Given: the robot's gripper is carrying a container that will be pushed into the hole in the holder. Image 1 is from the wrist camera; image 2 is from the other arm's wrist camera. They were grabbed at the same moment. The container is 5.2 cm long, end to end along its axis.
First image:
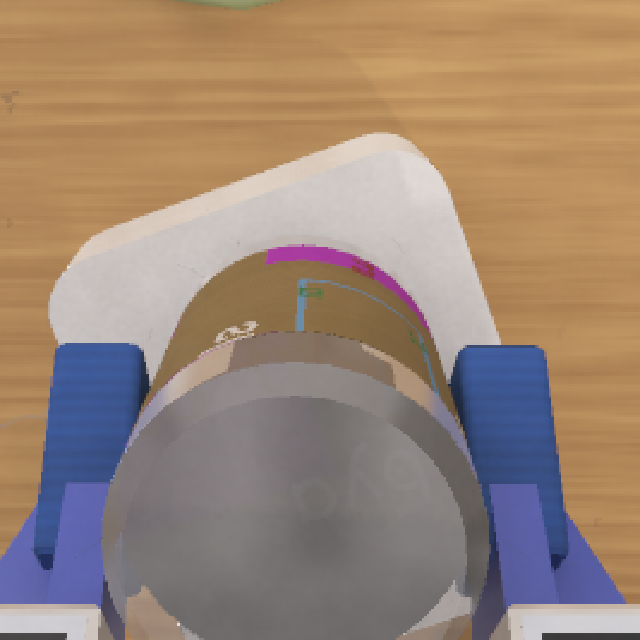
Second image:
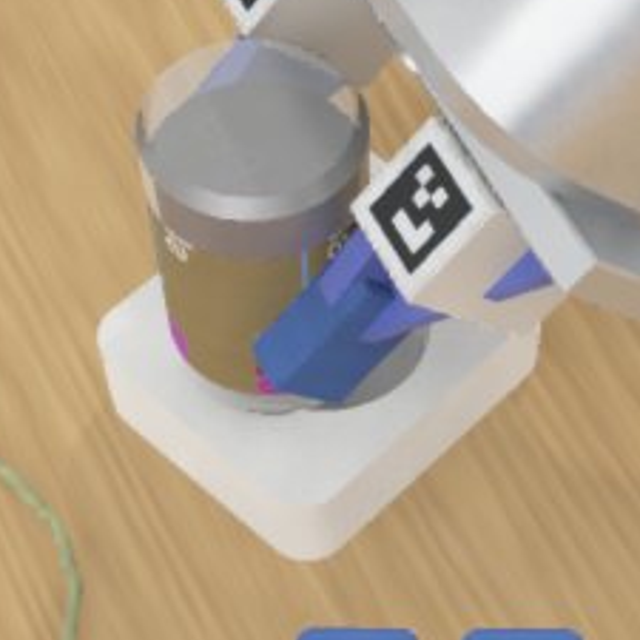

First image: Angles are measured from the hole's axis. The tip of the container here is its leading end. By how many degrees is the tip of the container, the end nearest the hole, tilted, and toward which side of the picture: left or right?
2° to the right
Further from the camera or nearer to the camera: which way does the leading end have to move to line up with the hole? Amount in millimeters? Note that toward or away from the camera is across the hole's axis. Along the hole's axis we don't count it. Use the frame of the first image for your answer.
8.9 mm further
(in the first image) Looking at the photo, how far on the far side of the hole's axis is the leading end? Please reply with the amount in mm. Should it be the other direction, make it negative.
-8.9
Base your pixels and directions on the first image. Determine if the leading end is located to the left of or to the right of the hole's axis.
right
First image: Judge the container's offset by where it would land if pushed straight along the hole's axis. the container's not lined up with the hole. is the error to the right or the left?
to the right
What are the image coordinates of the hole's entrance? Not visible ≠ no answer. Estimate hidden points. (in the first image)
(298, 427)
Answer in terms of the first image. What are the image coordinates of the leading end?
(303, 357)
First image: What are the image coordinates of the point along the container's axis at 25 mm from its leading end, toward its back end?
(299, 434)
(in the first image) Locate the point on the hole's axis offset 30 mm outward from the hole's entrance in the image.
(303, 538)
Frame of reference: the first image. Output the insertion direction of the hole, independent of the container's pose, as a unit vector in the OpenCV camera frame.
[-0.02, -0.22, 0.98]
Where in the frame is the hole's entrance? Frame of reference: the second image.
(325, 323)
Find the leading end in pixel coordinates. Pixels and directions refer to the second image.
(271, 338)
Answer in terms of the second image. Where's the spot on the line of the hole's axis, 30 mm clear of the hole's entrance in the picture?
(317, 198)
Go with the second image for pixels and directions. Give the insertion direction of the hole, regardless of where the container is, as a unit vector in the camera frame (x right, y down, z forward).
[-0.02, 0.50, 0.87]
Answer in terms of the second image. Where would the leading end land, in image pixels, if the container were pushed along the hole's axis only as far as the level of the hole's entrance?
(272, 340)
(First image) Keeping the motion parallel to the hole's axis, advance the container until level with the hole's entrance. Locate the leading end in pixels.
(303, 356)
